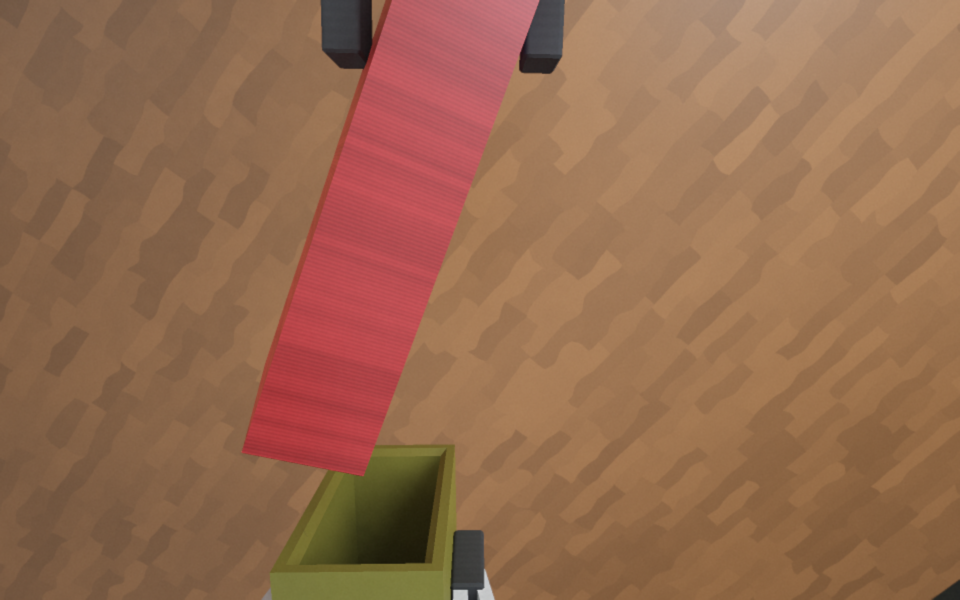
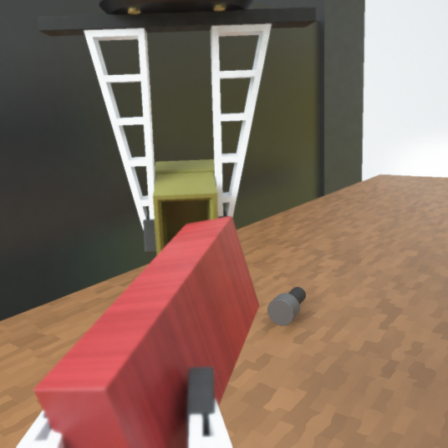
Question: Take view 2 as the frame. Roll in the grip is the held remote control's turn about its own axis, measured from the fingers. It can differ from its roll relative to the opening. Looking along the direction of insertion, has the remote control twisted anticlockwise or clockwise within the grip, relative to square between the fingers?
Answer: anticlockwise
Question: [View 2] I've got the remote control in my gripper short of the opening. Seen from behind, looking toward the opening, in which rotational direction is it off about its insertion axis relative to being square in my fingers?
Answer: Counter-clockwise
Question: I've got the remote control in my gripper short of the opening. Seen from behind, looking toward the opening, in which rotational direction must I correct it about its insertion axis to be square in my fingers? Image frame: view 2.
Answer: Clockwise
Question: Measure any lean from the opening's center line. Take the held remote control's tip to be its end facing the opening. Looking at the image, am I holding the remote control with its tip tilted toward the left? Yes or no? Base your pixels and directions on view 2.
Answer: No
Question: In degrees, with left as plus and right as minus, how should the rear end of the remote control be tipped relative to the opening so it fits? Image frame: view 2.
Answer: -21°
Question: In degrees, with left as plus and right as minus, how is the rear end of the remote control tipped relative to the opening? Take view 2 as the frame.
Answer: +21°
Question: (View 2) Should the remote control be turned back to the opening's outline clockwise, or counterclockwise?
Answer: clockwise
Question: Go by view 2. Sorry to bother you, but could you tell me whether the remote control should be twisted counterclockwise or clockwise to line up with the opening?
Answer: Clockwise
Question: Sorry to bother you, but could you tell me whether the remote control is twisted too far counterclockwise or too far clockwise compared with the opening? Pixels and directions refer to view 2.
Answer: Counterclockwise
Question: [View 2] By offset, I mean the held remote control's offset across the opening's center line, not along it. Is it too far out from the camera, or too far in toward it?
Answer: Too far out from the camera, 2.1 mm.
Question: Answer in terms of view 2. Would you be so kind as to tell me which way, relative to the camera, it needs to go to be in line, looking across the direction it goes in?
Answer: Toward the camera
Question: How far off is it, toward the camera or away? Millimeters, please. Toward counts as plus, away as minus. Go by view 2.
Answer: -2.1 mm
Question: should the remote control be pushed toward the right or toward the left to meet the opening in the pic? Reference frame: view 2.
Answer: toward the left
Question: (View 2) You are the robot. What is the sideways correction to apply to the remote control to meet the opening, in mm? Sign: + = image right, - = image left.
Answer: -14.1 mm
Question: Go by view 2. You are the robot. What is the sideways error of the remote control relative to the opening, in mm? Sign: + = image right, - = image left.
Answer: +14.1 mm
